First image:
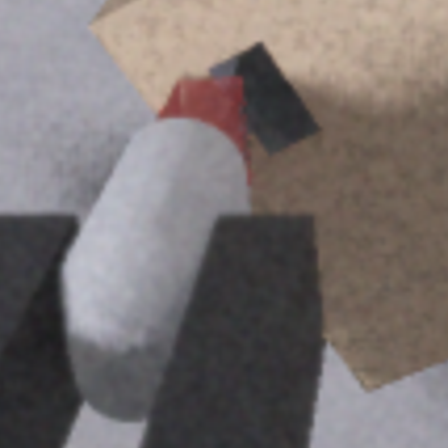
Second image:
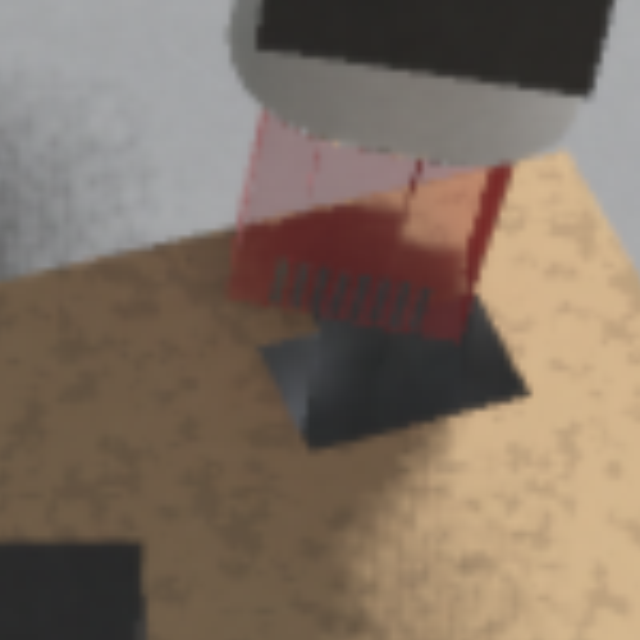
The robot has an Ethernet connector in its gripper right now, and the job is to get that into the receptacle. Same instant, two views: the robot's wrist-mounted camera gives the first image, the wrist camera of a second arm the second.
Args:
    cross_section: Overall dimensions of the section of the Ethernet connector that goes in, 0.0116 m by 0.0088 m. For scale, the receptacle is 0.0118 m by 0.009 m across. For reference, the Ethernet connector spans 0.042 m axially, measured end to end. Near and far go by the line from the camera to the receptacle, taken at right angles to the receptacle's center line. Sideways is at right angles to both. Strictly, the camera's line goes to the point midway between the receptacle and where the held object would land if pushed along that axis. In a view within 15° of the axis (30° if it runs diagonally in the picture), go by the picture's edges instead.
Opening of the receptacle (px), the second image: x=395, y=371
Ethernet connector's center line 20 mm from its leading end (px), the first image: x=179, y=221
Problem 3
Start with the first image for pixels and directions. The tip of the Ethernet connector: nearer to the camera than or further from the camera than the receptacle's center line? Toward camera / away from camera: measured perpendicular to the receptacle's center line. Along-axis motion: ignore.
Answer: Further
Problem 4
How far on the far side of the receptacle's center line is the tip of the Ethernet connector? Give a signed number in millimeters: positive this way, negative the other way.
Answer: +4.8
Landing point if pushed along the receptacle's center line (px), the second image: x=346, y=279
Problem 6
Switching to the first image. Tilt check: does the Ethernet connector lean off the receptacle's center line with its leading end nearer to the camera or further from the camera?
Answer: Further
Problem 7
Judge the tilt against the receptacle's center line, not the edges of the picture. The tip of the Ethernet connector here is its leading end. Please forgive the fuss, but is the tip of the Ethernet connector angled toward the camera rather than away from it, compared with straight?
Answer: No
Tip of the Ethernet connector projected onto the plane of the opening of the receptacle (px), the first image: x=217, y=124
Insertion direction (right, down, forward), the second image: [-0.09, 0.58, 0.81]
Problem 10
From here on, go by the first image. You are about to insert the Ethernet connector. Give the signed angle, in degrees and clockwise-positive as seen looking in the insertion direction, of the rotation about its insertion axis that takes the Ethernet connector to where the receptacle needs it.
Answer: -27°
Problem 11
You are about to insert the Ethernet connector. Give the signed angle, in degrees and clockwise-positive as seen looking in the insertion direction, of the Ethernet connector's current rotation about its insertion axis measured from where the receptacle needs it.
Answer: +27°
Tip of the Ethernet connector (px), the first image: x=217, y=127
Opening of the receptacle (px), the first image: x=265, y=100
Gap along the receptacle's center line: 0.6 mm
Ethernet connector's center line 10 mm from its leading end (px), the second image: x=383, y=140
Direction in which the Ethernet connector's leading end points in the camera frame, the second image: [-0.15, 0.55, 0.82]
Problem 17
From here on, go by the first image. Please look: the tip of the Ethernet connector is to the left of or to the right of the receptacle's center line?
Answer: Left
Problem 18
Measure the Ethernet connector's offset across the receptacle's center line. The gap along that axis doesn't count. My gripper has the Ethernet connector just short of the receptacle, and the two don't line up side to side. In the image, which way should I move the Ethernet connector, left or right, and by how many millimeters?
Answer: Right, 3.9 mm
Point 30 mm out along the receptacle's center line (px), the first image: x=211, y=268
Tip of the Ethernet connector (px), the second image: x=347, y=272
